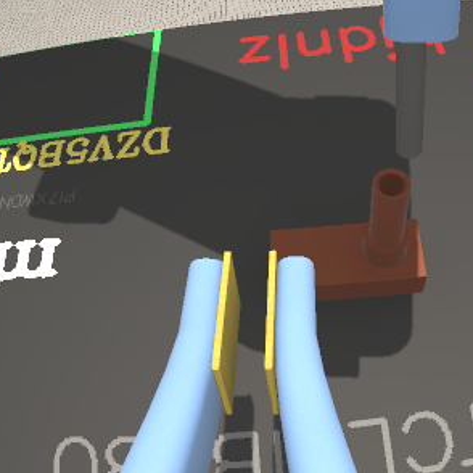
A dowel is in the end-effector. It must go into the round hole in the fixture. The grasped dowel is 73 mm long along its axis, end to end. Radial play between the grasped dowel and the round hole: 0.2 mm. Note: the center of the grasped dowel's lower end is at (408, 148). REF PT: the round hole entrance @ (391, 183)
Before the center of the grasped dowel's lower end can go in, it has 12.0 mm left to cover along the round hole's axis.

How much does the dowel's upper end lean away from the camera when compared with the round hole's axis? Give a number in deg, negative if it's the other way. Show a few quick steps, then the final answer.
If it were straight, the dowel would be seen about 39° from end-on
It's seen about 43° from end-on
Its upper end leans 43 - 39 = 4° away from the camera, so its bottom points toward the camera
Answer: +4

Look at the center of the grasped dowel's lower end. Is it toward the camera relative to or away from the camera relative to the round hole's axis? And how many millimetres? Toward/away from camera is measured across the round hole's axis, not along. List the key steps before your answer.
Bottom at (408, 148), round hole at (391, 183)
Gap along the axis ≈ 12.0 mm
Pushed straight in, it lands at (405, 172)
Its miss has a component of 12.5 px away from the camera
Scale that way ≈ 2.62 px/mm
Offset = 12.5 / 2.62 = 4.8 mm
Answer: away, 4.8 mm

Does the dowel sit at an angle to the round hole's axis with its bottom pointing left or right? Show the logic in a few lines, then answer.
Bottom at (408, 148)
30 mm back along its center line: (410, 69)
If it were straight, that would be at (417, 75)
The difference has a component of 7.4 px left
At about 3.87 px/mm, that's 7.4 / 3.87 = 1.9 mm
Its upper end leans asin(1.9 / 30) = 4° that way, so its bottom points right
Answer: right
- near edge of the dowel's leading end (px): (407, 158)
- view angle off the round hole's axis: 36°
